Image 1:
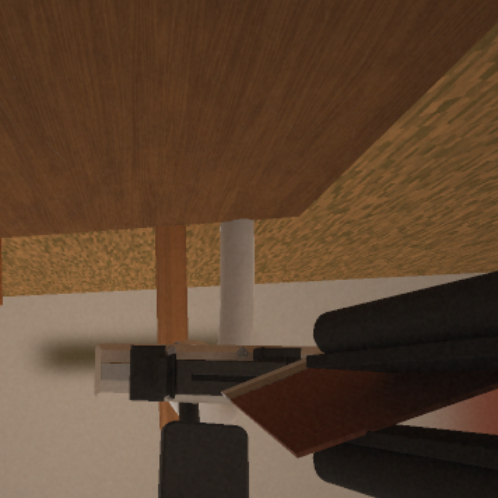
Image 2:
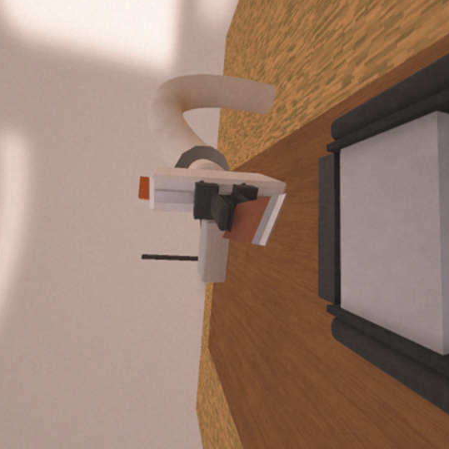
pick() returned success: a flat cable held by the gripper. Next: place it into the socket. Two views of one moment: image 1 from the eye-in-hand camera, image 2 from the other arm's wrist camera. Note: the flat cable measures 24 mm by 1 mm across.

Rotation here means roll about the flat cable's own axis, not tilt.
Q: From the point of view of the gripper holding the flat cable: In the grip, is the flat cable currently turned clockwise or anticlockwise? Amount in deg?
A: anticlockwise, 25°

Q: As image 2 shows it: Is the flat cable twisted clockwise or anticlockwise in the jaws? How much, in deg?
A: clockwise, 25°

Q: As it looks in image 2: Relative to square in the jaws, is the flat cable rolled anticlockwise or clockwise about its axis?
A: clockwise

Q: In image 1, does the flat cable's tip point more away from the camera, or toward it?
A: away

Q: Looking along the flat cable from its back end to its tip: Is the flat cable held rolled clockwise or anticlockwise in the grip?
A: anticlockwise
